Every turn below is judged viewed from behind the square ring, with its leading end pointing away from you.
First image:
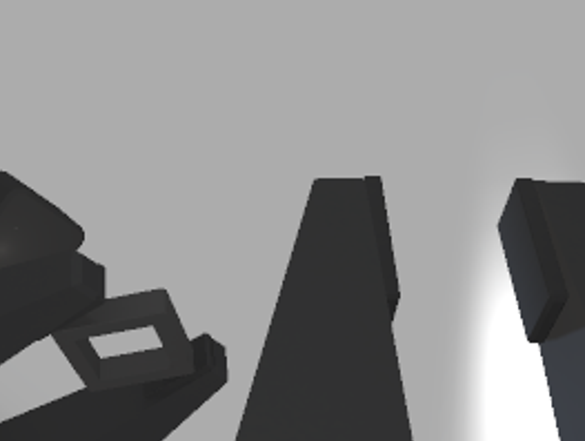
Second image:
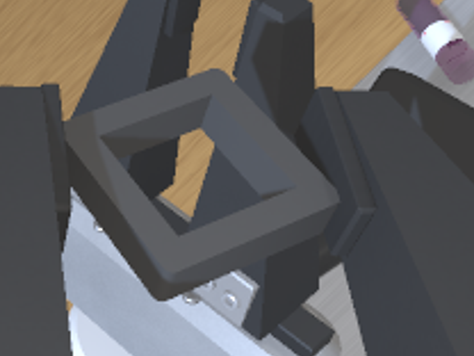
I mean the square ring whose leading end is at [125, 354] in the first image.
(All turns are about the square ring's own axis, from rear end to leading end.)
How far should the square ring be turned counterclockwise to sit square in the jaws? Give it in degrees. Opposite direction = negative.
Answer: -26
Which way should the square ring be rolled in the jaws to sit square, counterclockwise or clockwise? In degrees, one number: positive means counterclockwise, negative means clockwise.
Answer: -26
